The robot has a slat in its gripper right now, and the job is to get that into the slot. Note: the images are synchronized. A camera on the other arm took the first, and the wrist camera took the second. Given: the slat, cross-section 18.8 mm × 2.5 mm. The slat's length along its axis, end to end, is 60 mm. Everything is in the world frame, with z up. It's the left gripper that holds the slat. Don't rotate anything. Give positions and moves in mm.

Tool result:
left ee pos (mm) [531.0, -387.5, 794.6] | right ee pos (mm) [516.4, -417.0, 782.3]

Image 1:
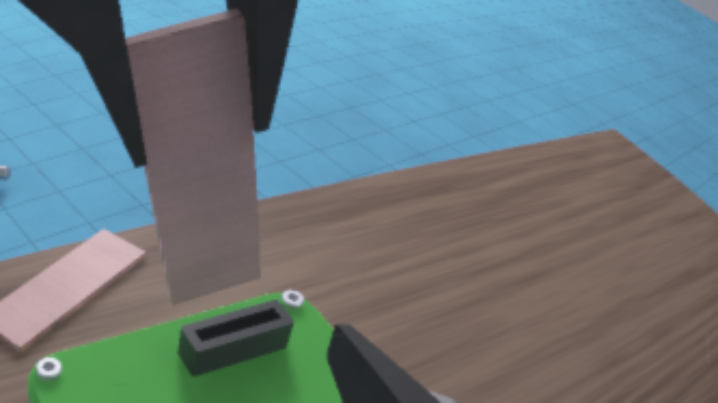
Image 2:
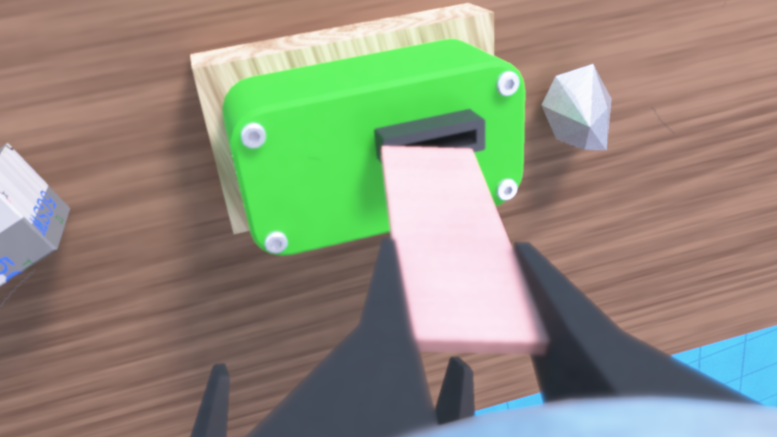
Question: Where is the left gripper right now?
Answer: [531.0, -387.5, 794.6]
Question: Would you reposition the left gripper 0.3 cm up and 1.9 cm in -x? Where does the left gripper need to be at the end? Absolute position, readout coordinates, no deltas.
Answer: [512.0, -387.5, 797.6]
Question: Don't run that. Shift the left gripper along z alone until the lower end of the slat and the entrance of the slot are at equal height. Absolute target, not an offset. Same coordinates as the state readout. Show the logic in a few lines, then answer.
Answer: Now at [531.0, -387.5, 794.6]
Move by [0.0, 0.0, -9.6]
x: 531.0 + 0.0 = 531.0
y: -387.5 + 0.0 = -387.5
z: 794.6 - 9.6 = 785.0
So: [531.0, -387.5, 785.0]
